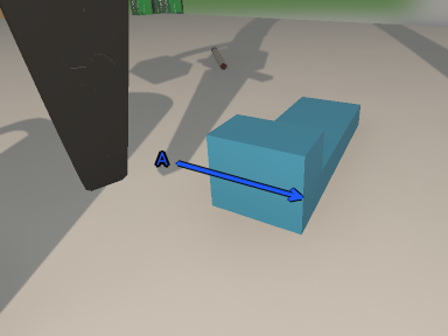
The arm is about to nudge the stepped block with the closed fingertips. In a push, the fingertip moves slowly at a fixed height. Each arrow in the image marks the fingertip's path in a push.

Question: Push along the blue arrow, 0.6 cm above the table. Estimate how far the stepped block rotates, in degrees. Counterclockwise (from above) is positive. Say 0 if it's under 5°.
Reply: 36

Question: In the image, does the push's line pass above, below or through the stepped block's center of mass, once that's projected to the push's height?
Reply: Below it

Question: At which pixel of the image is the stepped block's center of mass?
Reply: [295, 146]

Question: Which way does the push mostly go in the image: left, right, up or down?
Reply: right

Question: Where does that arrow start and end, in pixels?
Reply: From [178, 163] to [300, 197]
